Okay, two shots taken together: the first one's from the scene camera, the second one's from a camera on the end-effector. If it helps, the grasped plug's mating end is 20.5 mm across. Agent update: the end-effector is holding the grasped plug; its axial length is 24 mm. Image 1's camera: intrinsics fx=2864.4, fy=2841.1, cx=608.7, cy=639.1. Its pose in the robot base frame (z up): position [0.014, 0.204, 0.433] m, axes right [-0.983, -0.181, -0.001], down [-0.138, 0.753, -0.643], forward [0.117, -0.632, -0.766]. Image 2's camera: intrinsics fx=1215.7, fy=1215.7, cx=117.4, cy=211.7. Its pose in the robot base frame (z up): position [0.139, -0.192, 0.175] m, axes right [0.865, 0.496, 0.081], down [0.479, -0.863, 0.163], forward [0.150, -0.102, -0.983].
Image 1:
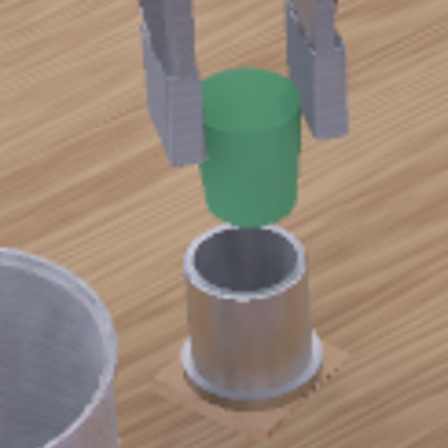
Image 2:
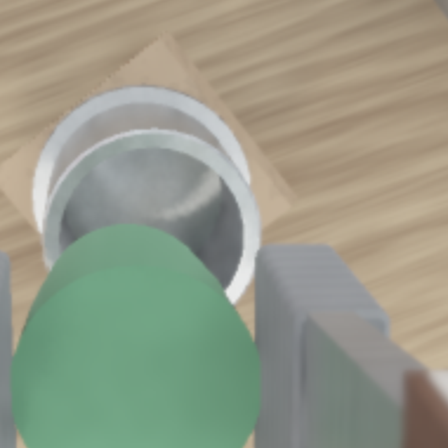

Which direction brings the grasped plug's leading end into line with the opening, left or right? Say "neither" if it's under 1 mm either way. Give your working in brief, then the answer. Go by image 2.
Leading end at (127, 307), opening at (152, 239)
Gap along the axis ≈ 10.7 mm
Pushed straight in, it lands at (124, 280)
Its miss has a component of 27.6 px left
Scale that way ≈ 8.82 px/mm
Offset = 27.6 / 8.82 = 3.1 mm
Answer: right
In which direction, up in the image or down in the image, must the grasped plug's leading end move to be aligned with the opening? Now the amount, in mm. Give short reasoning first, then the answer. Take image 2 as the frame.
Leading end at (127, 307), opening at (152, 239)
Gap along the axis ≈ 10.7 mm
Pushed straight in, it lands at (124, 280)
Its miss has a component of 41.4 px down in the image
Scale that way ≈ 8.56 px/mm
Offset = 41.4 / 8.56 = 4.8 mm
Answer: up, 4.8 mm
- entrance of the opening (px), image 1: (245, 258)
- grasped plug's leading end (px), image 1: (251, 199)
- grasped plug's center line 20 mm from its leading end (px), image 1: (246, 118)
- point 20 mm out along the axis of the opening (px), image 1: (239, 179)
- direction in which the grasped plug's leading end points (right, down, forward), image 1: [-0.04, 0.69, 0.72]
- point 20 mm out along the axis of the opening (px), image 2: (162, 286)
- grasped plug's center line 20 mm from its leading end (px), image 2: (134, 371)
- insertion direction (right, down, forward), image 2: [-0.02, -0.21, 0.98]
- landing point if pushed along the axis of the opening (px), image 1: (254, 241)
